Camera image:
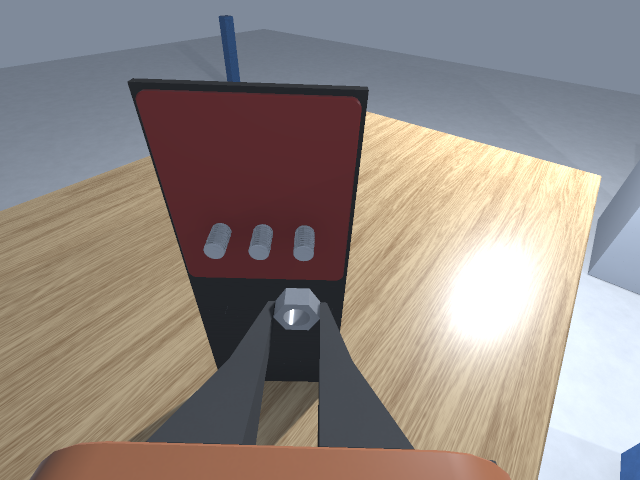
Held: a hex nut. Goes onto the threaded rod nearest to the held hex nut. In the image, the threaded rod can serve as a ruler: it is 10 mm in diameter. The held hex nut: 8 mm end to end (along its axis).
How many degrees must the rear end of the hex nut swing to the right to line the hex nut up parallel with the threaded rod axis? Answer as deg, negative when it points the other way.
+1

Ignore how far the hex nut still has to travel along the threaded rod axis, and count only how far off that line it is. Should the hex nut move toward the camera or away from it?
toward

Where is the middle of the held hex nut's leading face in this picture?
x=298, y=300

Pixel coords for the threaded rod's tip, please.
x=303, y=254

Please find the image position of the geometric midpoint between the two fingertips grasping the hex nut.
x=297, y=306

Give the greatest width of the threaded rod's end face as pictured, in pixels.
20

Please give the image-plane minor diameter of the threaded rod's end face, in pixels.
15

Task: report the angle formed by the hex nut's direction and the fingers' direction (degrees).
9

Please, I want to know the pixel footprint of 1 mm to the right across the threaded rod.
2.1

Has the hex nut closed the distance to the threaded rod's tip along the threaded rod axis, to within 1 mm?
No

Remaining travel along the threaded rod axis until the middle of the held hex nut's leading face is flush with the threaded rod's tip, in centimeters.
2.7 cm

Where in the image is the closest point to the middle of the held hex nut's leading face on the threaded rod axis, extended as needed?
x=300, y=298

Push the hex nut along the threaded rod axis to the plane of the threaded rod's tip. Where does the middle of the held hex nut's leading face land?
x=301, y=256
